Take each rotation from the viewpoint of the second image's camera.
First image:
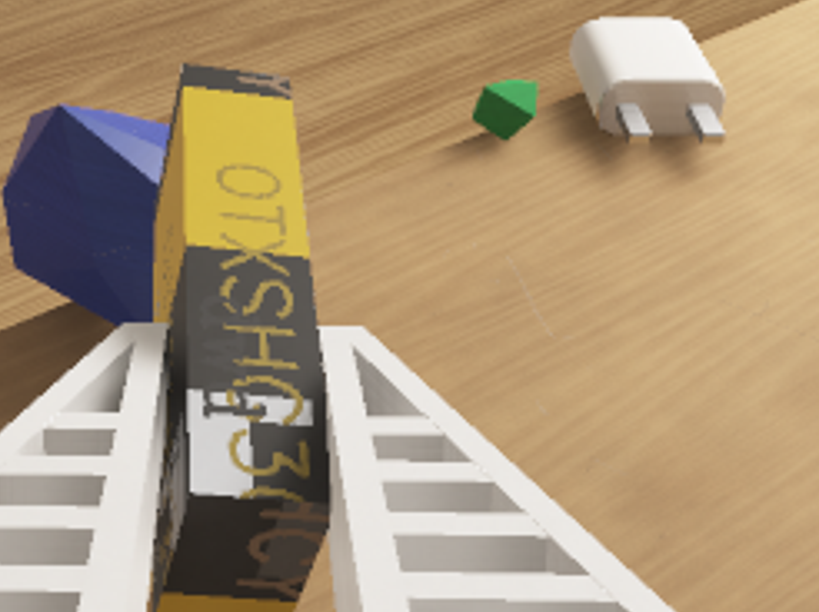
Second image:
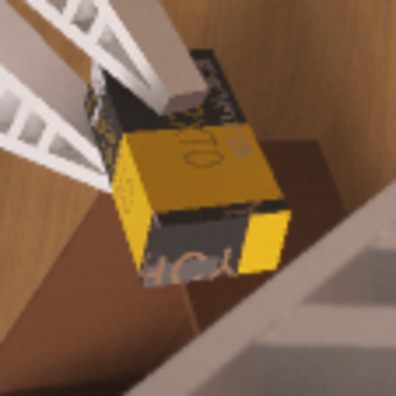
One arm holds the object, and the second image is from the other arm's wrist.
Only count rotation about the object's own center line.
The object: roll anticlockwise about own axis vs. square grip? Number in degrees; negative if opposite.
10.1

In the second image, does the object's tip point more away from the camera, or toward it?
toward
